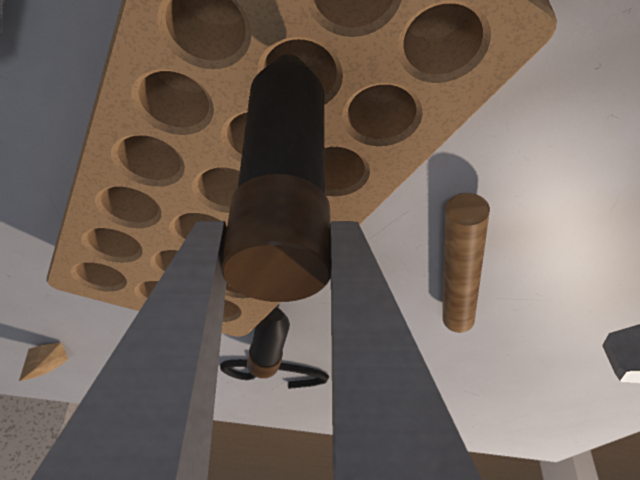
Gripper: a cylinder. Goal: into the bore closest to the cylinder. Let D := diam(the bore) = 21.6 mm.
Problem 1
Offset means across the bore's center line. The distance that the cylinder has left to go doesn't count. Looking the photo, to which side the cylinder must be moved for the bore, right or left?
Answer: Right

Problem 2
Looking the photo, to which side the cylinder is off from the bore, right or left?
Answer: Left

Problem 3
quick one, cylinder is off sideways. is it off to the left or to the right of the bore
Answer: to the left

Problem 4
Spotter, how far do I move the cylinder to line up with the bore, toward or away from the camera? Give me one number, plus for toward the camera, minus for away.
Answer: -5.9 mm

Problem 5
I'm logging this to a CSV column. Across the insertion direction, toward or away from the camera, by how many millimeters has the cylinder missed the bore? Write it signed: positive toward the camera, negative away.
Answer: 5.9

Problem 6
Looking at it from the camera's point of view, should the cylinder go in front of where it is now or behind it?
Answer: behind
